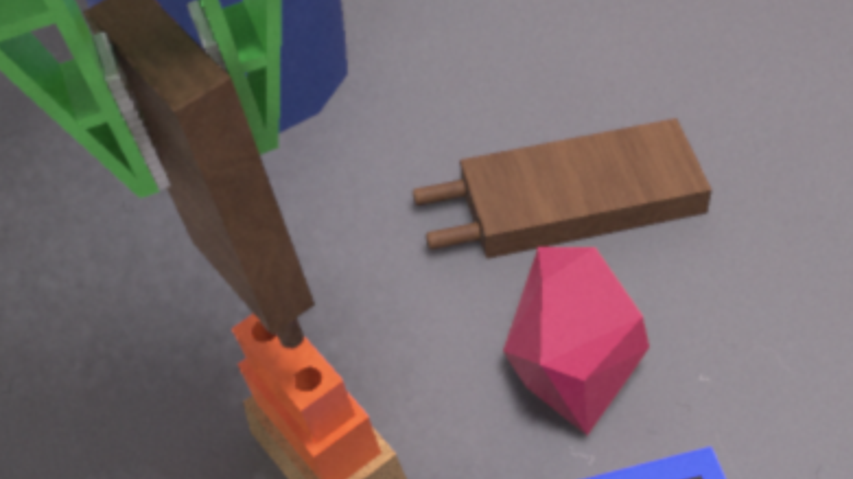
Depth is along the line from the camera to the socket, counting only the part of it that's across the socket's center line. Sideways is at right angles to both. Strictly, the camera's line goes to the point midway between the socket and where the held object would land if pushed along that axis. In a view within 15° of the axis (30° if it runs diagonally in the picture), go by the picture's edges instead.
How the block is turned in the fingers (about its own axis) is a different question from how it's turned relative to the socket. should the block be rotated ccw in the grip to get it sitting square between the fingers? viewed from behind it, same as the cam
no
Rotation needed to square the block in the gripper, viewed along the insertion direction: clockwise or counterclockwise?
Clockwise
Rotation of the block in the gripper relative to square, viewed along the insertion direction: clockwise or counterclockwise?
Counterclockwise
